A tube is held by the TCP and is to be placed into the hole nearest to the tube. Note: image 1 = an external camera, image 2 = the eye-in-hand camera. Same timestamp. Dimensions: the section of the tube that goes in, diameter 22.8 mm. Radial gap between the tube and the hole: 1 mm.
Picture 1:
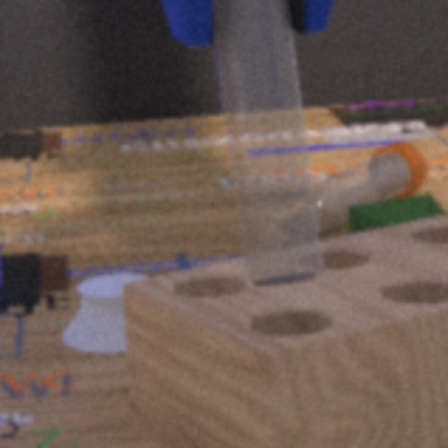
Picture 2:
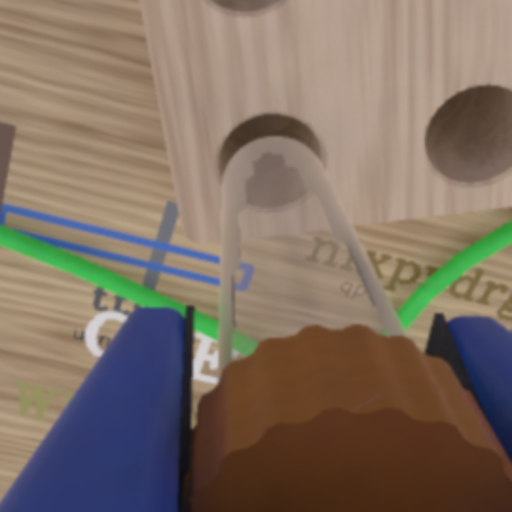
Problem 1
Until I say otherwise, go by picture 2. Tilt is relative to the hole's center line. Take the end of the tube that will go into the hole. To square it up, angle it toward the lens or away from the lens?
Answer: Toward the lens
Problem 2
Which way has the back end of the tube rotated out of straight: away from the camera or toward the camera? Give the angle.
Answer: Toward the camera, 10.4°
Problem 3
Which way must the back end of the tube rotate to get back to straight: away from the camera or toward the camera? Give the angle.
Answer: Away from the camera, 10.4°
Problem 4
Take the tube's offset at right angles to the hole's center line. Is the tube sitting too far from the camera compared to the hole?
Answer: No
